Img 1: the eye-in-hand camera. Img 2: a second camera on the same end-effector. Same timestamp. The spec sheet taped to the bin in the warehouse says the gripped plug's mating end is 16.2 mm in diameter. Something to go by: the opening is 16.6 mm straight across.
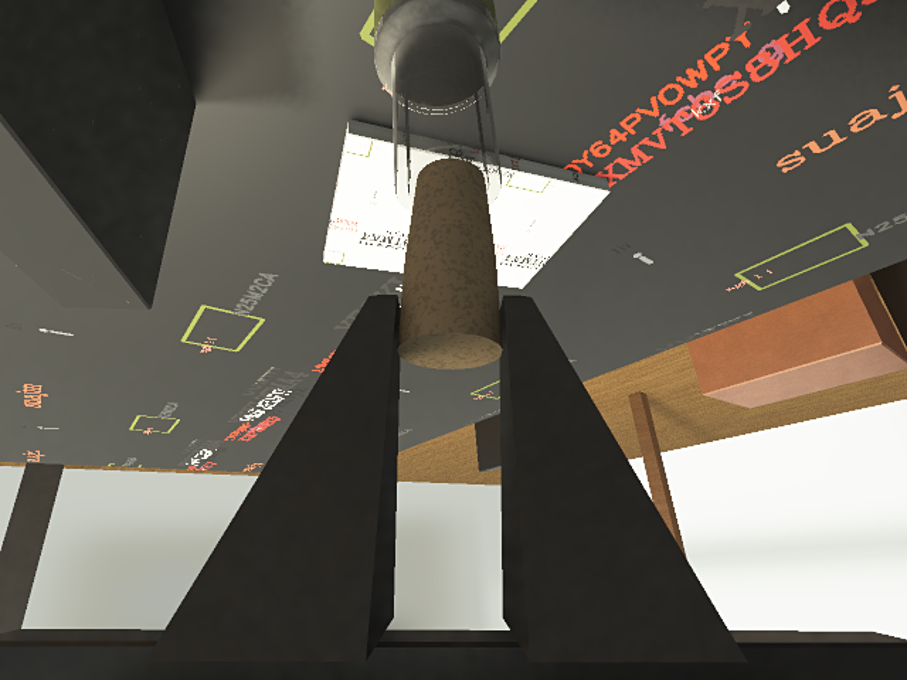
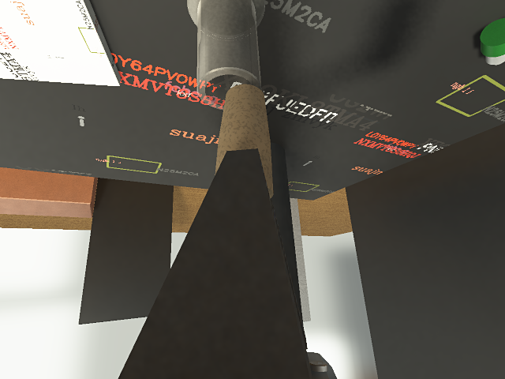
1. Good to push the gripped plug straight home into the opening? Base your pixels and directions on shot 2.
Not yet. Swing the gripped plug's tail end 3.5° right and 3.5° away from the camera, pivoting on its tip. Move the gripped plug 5.2 mm left and 0.7 mm away from the camera. Then slide it straight in.
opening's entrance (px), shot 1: (448, 188)
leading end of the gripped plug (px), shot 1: (451, 182)
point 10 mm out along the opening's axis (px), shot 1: (452, 228)
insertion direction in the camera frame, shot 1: [-0.07, -0.91, 0.41]
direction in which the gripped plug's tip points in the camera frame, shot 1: [0.00, -0.93, 0.37]
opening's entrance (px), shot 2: (229, 92)
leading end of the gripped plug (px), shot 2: (245, 98)
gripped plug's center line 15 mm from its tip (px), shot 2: (244, 136)
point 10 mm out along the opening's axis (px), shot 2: (230, 117)
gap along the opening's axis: 3.3 mm
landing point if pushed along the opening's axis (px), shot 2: (244, 90)
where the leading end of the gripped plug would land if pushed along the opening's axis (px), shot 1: (449, 169)

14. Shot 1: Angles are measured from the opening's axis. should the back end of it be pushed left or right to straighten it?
right

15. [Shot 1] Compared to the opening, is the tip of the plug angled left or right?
Right.
